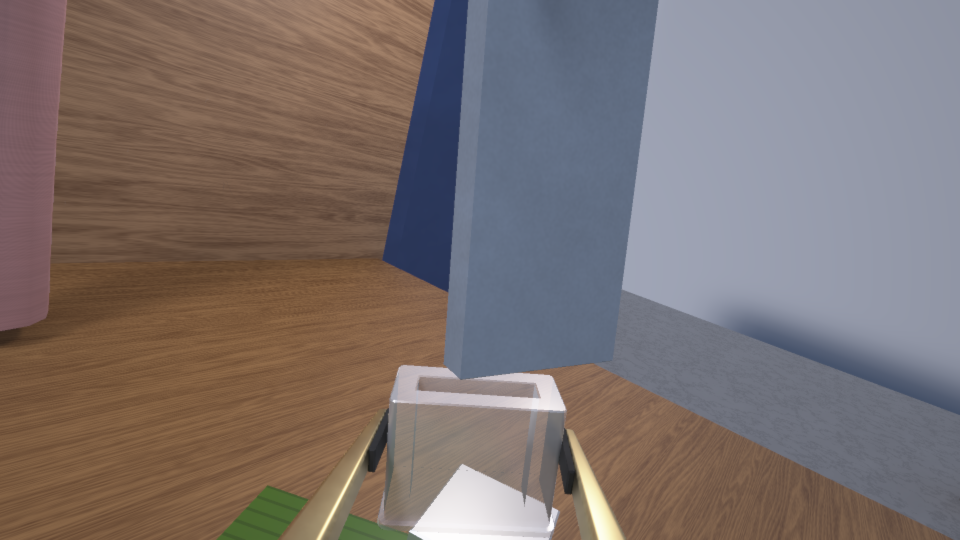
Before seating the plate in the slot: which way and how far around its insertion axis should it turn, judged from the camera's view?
clockwise 24°
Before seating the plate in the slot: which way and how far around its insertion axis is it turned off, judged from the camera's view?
counterclockwise 24°
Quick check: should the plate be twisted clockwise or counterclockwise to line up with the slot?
clockwise
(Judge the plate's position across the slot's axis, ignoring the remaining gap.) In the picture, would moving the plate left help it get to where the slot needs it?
Yes
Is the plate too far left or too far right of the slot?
right
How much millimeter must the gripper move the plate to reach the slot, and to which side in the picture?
11.4 mm to the left
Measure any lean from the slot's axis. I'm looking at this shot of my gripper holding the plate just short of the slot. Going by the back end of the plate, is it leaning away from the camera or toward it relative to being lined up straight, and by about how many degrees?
Away from the camera, 4°
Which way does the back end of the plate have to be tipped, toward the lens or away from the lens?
Toward the lens
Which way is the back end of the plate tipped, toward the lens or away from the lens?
Away from the lens
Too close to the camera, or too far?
Too close.
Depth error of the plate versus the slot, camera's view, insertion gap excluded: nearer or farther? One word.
nearer
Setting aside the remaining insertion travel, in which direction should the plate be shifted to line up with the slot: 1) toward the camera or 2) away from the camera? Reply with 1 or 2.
2
